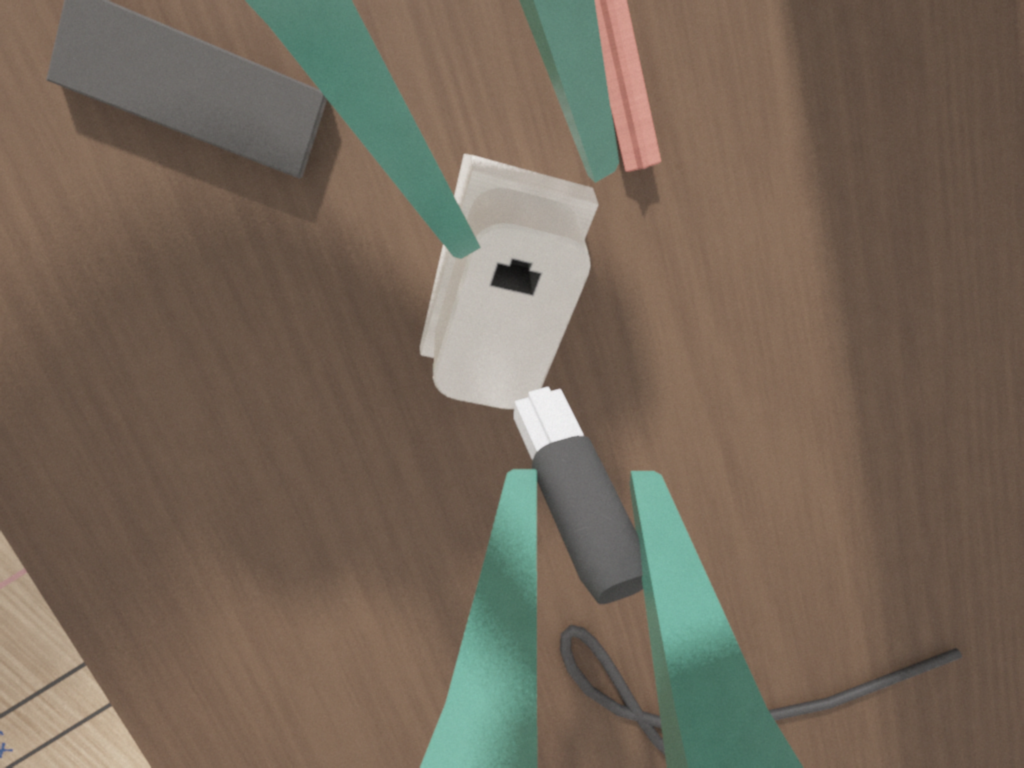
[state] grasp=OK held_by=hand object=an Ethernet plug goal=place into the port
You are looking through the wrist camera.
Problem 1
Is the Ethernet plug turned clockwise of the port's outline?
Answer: No.
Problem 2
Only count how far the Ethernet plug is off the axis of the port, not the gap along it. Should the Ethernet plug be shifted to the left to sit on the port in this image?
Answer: Yes
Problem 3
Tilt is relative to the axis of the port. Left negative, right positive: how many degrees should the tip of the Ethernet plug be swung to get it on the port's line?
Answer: 15°
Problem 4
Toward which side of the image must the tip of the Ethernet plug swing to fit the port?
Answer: Right
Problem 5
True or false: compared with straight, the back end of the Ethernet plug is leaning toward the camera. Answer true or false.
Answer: false
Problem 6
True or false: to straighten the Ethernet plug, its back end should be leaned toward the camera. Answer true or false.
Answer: true
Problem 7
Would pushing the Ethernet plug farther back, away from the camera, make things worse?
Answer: Yes
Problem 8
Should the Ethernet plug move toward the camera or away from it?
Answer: toward
